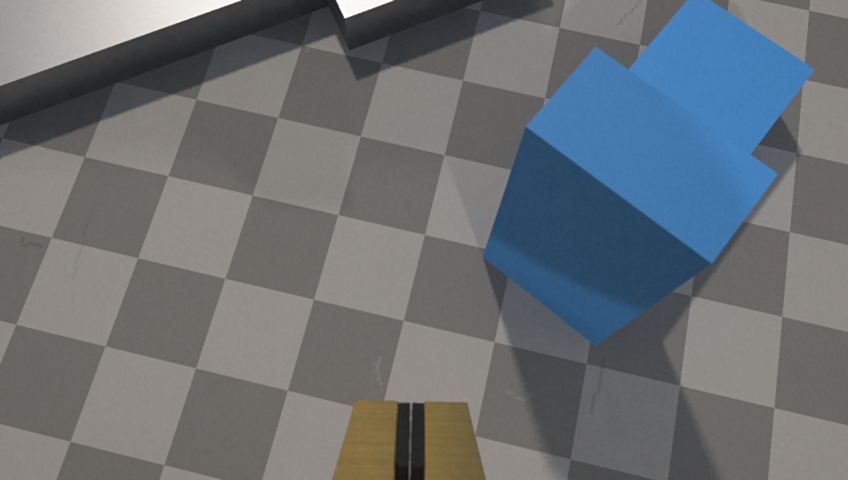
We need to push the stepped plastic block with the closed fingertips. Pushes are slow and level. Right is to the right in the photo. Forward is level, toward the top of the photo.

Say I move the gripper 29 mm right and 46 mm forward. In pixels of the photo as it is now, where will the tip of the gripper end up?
(582, 153)

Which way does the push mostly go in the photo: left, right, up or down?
up

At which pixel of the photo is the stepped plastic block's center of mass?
(634, 177)

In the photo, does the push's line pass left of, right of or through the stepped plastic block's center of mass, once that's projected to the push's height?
Left of it

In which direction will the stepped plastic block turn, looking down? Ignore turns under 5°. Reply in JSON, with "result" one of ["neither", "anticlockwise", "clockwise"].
{"result": "clockwise"}
